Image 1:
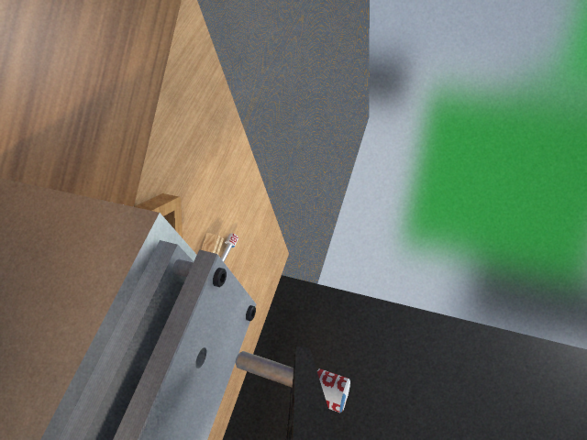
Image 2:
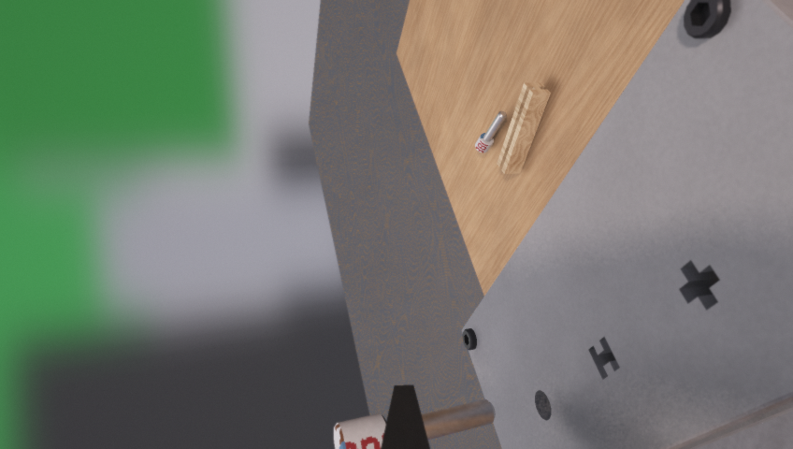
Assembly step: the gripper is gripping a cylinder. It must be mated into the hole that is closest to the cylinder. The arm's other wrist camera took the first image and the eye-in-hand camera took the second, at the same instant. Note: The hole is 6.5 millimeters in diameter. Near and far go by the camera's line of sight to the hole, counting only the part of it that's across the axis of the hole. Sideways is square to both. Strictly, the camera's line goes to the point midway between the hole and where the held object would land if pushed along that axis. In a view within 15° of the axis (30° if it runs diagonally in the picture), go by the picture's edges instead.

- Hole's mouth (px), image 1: (201,357)
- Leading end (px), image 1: (238,358)
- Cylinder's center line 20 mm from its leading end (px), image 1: (296,378)
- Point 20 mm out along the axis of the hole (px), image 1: (259,376)
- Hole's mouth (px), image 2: (542,405)
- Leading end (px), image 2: (491,410)
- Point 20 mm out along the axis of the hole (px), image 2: (461,423)
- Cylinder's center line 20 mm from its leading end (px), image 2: (409,430)
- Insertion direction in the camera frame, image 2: [0.95, -0.09, 0.31]
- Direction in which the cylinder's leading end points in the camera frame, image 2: [0.93, -0.10, 0.34]
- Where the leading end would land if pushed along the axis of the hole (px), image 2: (533,401)
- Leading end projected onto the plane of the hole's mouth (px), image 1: (207,348)
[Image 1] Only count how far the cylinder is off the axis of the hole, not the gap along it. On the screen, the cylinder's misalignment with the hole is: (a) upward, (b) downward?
(a) upward
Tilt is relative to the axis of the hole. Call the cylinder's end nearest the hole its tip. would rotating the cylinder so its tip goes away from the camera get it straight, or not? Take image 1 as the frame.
no
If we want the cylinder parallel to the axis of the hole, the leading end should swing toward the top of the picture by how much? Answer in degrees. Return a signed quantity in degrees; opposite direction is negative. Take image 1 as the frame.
-1
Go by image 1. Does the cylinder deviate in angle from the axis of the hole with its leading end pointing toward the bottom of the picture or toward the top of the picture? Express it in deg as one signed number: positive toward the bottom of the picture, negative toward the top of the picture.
-1
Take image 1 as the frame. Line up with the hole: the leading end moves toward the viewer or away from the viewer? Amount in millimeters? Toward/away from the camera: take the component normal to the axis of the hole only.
2.2 mm toward
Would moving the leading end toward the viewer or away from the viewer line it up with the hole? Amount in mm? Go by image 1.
2.2 mm toward
